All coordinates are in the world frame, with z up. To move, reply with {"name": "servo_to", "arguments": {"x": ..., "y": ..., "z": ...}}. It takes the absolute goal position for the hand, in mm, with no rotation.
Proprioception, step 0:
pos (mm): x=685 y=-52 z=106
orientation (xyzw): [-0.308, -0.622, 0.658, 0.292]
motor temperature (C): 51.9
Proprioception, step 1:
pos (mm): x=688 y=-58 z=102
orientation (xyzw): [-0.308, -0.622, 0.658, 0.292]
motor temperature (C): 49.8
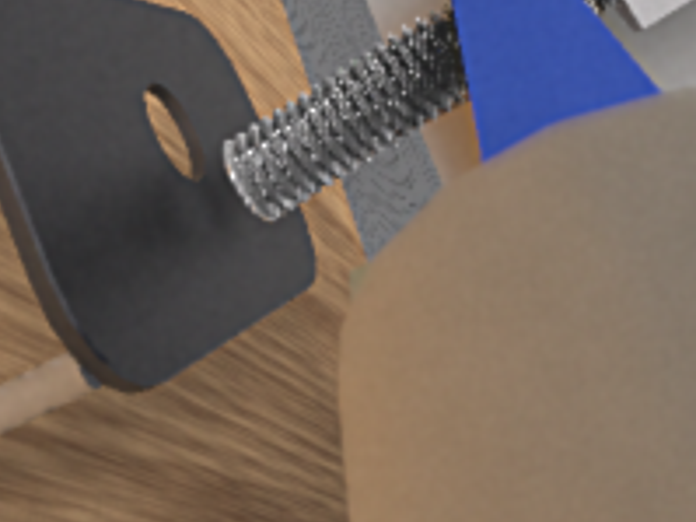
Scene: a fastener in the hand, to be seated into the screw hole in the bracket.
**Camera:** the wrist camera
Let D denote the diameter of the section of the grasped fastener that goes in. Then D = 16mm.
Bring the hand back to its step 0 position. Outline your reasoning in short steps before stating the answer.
Now at x=688 y=-58 z=102
Move by x=-3 y=6 z=4
x: 688 - 3 = 685
y: -58 + 6 = -52
z: 102 + 4 = 106
=> {"name": "servo_to", "arguments": {"x": 685, "y": -52, "z": 106}}
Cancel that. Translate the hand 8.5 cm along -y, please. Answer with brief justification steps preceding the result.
Now at x=688 y=-58 z=102
Move by x=0 y=-85 z=0
x: 688 + 0 = 688
y: -58 - 85 = -143
z: 102 + 0 = 102
=> {"name": "servo_to", "arguments": {"x": 688, "y": -143, "z": 102}}
